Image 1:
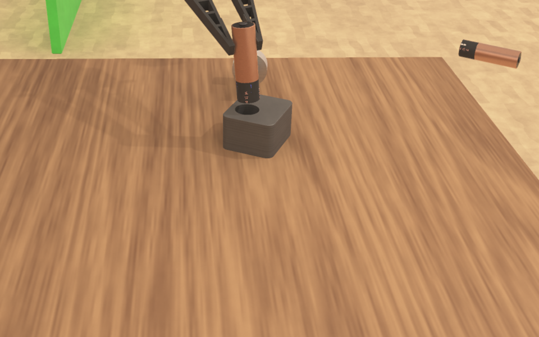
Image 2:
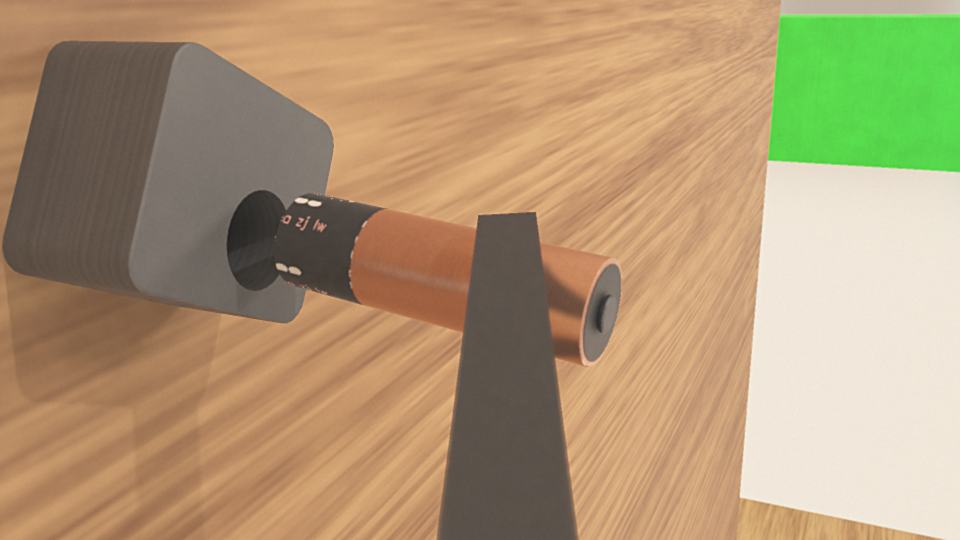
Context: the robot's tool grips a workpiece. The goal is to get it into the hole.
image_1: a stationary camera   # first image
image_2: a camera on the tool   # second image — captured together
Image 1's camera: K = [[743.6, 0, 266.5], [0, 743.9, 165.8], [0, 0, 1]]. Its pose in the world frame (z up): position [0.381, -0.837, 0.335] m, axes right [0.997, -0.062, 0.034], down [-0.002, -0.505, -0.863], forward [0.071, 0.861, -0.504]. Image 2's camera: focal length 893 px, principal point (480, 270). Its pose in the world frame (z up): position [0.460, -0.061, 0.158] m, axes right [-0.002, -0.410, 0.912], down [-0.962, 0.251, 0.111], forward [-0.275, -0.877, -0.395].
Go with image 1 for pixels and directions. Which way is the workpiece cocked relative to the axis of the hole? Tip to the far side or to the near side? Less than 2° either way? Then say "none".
Near side
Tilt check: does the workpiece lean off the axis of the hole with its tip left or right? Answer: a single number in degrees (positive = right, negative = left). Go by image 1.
5.2
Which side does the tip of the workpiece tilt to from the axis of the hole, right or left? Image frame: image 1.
Right
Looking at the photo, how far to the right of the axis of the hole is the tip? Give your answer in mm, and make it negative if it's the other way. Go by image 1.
1.1
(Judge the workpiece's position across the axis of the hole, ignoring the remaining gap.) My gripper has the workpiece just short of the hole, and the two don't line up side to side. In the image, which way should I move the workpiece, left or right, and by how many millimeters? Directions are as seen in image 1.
Left, 1.1 mm
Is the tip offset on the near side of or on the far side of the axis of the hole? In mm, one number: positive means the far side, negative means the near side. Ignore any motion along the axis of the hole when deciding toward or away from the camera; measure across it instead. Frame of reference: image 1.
-1.4
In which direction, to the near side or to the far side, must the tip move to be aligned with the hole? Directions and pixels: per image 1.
Far side
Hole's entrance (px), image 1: (247, 109)
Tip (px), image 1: (248, 99)
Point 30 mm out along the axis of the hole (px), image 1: (247, 79)
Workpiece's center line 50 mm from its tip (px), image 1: (244, 46)
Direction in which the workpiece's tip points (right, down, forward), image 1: [0.06, 0.89, 0.45]
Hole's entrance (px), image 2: (260, 240)
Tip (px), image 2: (304, 239)
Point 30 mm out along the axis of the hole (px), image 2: (376, 254)
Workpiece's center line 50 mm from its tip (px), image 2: (507, 289)
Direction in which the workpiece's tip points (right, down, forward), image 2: [-0.88, -0.21, 0.43]
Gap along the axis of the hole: 11.0 mm
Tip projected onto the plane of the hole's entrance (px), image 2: (263, 234)
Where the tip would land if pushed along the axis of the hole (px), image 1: (248, 110)
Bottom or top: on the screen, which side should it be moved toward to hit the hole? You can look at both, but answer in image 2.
bottom
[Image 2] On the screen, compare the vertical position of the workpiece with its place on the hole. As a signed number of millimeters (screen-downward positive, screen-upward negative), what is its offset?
-1.4 mm
